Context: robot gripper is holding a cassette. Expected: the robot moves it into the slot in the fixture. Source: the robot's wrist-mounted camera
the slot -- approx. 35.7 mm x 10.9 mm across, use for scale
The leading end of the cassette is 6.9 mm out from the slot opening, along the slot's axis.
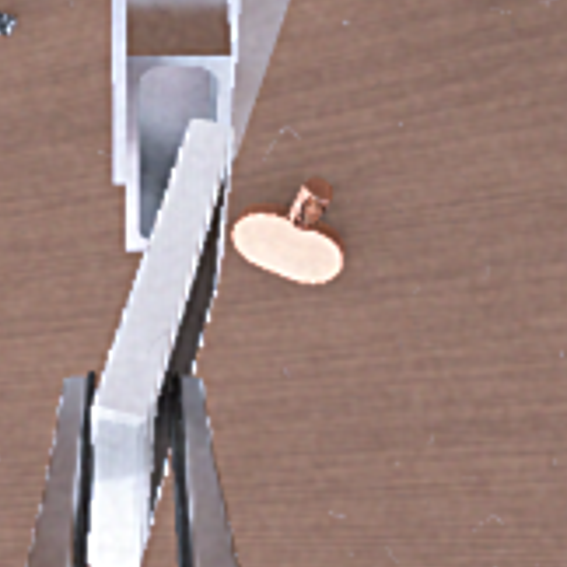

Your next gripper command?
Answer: Swing the cassette's rear end 14 degrees to the right and 4 degrees further from the camera, pivoting on its tip. Move the cassette 0.0040 m to the left. Then guide it straight in.
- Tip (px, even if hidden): (206, 200)
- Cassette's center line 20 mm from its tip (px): (174, 306)
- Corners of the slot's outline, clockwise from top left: (138, 66), (219, 66), (208, 242), (137, 242)
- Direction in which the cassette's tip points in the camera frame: [0.25, -0.59, 0.77]
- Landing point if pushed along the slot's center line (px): (204, 165)
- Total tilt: 15 degrees
